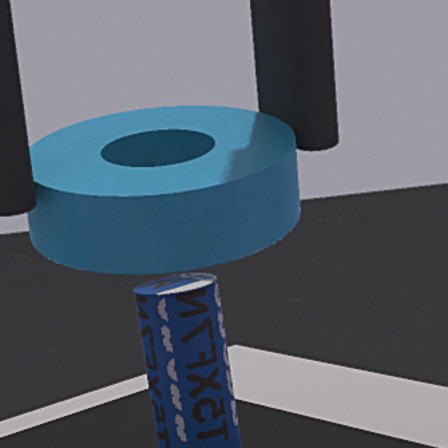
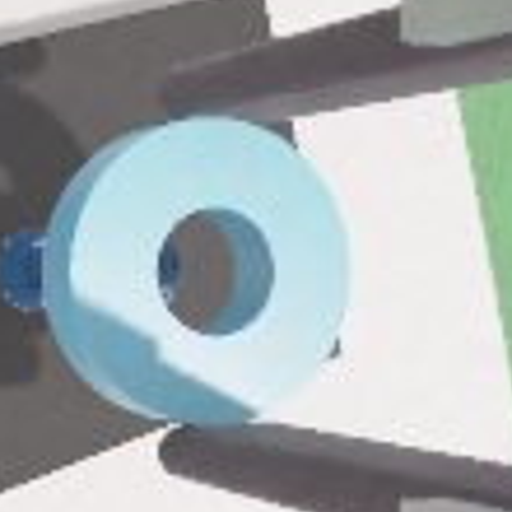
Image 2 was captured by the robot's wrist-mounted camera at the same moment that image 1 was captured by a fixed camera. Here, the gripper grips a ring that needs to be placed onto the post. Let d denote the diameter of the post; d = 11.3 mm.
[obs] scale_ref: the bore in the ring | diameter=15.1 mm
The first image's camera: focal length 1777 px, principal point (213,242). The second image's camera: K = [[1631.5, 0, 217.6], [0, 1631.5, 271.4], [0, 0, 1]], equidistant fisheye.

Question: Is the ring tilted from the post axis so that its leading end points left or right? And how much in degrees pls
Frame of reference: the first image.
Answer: 3° left
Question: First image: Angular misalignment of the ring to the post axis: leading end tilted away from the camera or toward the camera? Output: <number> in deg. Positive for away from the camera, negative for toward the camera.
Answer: 11
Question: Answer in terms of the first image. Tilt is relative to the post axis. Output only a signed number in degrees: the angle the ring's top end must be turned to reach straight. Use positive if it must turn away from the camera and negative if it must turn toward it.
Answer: 11
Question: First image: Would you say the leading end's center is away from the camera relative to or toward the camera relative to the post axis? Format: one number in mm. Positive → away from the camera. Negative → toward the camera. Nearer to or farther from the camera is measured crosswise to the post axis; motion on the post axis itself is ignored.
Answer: 0.0
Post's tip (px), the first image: (175,283)
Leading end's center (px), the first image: (165,222)
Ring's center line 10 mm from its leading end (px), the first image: (158,151)
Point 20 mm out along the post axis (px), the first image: (152,136)
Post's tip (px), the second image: (142,271)
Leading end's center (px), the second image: (180,271)
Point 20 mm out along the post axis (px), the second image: (237,273)
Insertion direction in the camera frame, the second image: [-0.58, -0.01, 0.81]
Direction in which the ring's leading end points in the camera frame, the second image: [-0.42, 0.00, 0.91]
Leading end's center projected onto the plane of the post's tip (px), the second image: (142,271)
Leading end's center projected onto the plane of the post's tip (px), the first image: (174,283)
